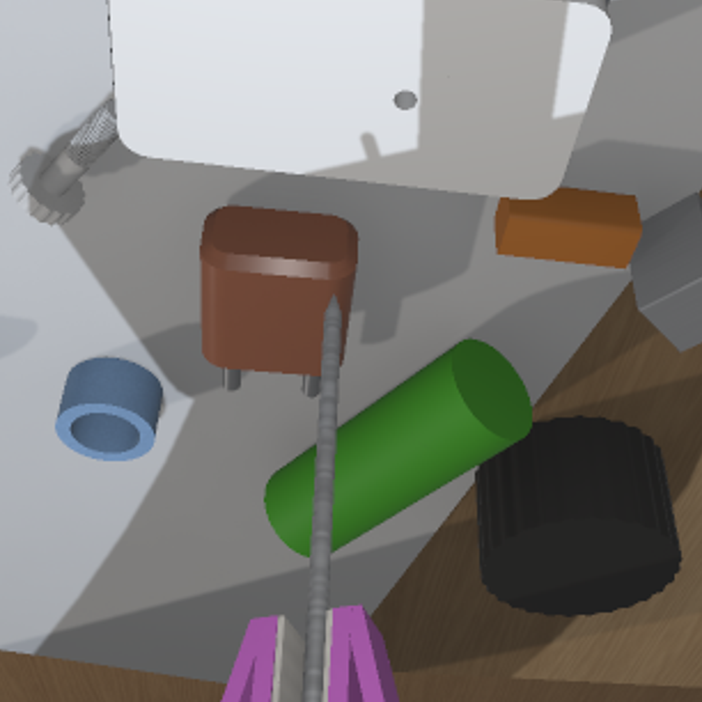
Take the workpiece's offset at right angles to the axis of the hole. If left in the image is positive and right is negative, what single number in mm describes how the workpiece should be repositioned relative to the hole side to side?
-8.6 mm
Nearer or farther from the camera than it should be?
nearer
